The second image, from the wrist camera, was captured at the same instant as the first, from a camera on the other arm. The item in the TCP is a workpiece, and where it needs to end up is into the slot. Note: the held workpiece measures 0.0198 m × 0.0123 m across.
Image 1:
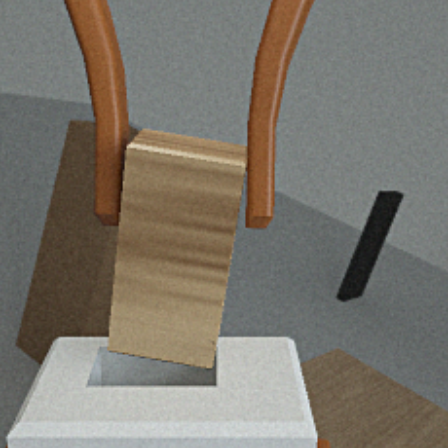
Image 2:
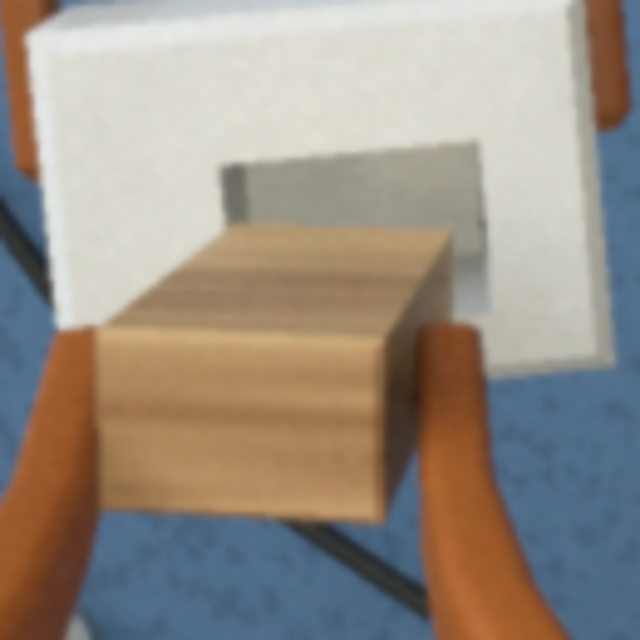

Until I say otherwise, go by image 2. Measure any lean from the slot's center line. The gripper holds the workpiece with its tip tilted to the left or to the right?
The tip is tilted to the right.

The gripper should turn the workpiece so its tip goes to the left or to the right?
So the tip goes to the left.

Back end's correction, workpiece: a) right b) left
a

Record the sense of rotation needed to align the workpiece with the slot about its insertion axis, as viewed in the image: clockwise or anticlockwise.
anticlockwise

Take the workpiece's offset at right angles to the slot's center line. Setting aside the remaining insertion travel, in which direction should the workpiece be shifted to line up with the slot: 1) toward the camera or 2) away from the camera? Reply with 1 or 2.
1

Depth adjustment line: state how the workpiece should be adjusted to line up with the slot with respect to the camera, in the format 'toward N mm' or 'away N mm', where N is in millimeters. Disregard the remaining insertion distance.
toward 4.4 mm

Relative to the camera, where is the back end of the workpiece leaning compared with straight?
Toward the camera

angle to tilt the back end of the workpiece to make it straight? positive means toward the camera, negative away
-2°

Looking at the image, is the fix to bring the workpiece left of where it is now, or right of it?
The fix is to bring it right.
